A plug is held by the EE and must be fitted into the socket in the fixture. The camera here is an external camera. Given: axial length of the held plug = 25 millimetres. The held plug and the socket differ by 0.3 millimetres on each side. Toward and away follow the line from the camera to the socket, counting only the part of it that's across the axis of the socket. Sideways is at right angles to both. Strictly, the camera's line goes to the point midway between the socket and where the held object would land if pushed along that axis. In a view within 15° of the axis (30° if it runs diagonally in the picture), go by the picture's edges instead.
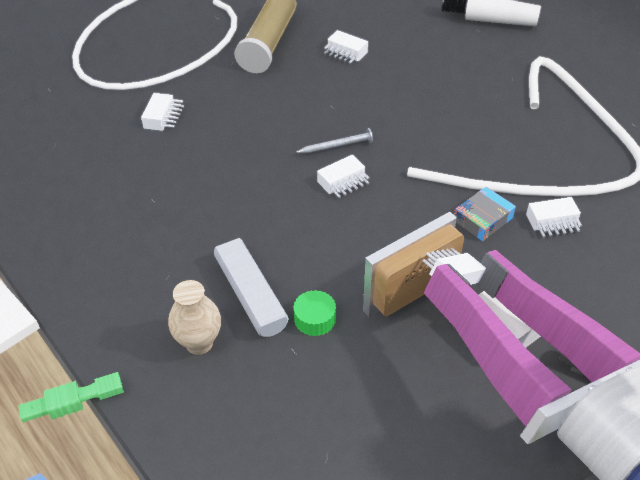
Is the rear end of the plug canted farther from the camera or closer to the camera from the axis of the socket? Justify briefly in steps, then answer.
If it were straight, the plug would be seen about 63° from end-on
It's seen about 65° from end-on
Its rear end leans 65 - 63 = 2° farther from the camera, so its leading end points closer to the camera
Final answer: Farther
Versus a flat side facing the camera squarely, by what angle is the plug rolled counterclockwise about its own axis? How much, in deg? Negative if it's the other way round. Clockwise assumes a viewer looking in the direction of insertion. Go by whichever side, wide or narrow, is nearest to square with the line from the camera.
27
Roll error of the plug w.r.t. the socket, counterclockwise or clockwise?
Clockwise
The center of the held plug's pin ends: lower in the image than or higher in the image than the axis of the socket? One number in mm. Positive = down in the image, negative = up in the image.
-12.8
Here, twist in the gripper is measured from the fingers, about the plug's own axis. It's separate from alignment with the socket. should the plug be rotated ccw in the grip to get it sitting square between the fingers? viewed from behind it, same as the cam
yes
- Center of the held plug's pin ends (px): (437, 254)
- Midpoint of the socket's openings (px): (423, 269)
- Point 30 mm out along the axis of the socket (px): (455, 301)
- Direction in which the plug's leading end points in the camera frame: [-0.63, -0.57, 0.53]
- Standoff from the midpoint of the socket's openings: 1.2 mm
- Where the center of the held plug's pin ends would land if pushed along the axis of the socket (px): (436, 253)
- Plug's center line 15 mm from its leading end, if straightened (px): (454, 270)
